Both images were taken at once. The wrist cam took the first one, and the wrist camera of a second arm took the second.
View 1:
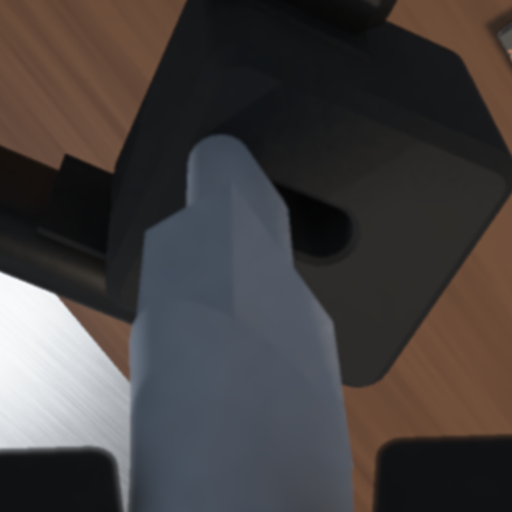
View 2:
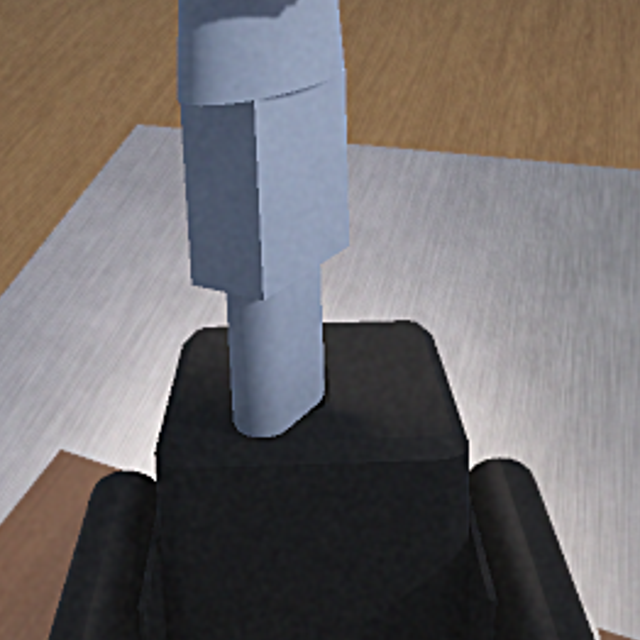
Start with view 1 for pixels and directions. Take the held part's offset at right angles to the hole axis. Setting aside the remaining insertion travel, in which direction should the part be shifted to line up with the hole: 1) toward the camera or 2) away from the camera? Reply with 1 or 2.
2
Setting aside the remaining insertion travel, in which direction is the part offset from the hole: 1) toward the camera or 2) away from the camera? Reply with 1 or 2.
1
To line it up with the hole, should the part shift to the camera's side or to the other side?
the other side
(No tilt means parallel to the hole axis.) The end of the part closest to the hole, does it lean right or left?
It leans right.
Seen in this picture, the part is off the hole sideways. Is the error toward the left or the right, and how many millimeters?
Toward the left, 4 mm
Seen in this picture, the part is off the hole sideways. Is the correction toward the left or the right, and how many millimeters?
Toward the right, 4 mm
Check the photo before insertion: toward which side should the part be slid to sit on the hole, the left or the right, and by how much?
The right, 4 mm
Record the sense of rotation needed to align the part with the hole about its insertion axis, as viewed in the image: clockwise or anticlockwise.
anticlockwise
